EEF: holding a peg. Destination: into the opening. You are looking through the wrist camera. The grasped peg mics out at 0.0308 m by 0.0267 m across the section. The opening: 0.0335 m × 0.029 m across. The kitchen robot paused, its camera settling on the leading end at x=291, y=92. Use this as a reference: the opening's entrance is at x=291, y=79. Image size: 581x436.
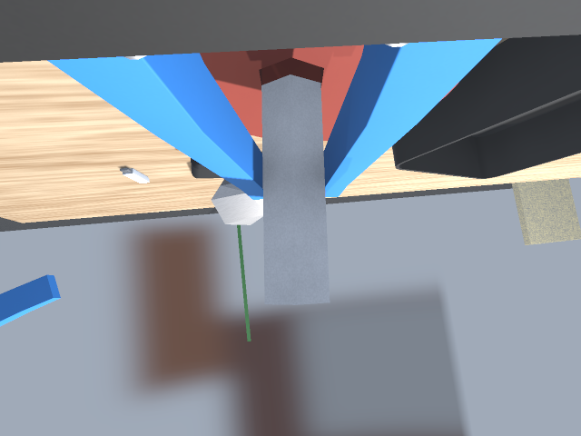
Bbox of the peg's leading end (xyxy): [262, 75, 320, 107]
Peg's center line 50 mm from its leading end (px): x=294, y=196
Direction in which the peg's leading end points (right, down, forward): [-0.03, -0.99, 0.15]
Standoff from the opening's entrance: 5.7 mm
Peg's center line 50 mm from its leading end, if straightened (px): x=294, y=196
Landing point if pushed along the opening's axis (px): x=291, y=81
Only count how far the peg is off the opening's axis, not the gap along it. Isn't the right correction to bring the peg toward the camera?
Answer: Yes
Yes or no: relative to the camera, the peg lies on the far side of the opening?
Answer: Yes
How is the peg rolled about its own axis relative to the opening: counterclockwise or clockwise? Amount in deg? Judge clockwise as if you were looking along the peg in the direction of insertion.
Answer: Counterclockwise, 2 degrees
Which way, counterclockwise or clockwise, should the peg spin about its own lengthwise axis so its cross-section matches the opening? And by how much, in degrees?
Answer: Clockwise, 2 degrees
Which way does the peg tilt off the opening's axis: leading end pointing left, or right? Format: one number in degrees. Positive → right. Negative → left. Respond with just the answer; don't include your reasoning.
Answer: 0
